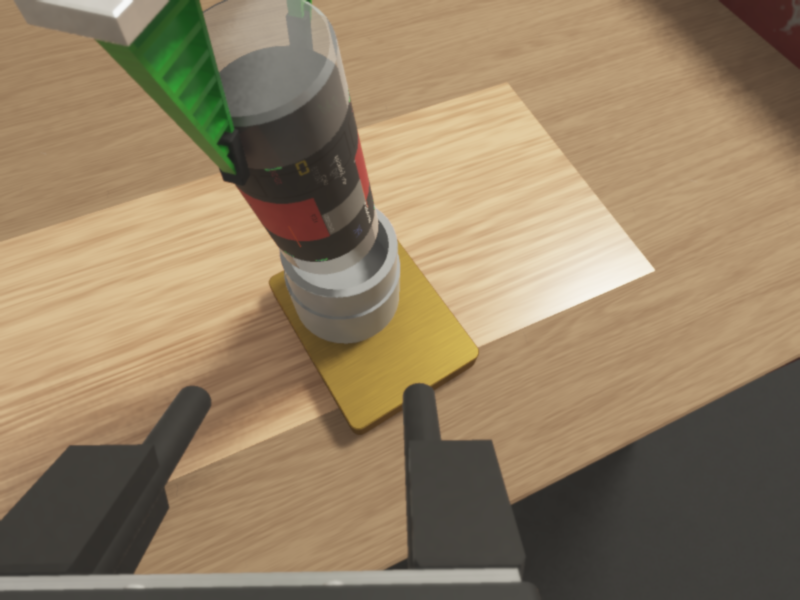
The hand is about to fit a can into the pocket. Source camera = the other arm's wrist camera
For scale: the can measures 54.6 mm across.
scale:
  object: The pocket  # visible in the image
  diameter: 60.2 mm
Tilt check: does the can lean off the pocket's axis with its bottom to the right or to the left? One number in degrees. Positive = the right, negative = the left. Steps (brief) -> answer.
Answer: Bottom at x=327, y=228
50 mm back along its center line: x=303, y=174
If it were straight, that would be at x=315, y=163
The difference has a component of 12.8 px to the left
At about 2.29 px/mm, that's 12.8 / 2.29 = 5.6 mm
Its top leans asin(5.6 / 50) = 6° that way, so its bottom points to the right
So: 6
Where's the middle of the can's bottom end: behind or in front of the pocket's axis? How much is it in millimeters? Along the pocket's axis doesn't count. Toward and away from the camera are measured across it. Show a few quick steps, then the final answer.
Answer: Bottom at x=327, y=228, pocket at x=338, y=244
Gap along the axis ≈ 29.2 mm
Pushed straight in, it lands at x=333, y=257
Its miss has a component of 11.8 px toward the viewer
Scale that way ≈ 1.43 px/mm
Offset = 11.8 / 1.43 = 8.3 mm
So: 8.3 mm in front
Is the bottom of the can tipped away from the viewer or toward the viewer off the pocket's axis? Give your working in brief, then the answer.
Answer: Bottom at x=327, y=228
50 mm back along its center line: x=303, y=174
If it were straight, that would be at x=315, y=163
The difference has a component of 8.1 px toward the viewer
At about 1.75 px/mm, that's 8.1 / 1.75 = 4.6 mm
Its top leans asin(4.6 / 50) = 5° that way, so its bottom points away from the viewer
So: away
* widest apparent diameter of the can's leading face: 95 px
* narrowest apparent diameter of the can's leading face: 82 px
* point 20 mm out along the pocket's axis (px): x=335, y=225
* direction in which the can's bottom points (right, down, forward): [0.07, 0.34, 0.94]
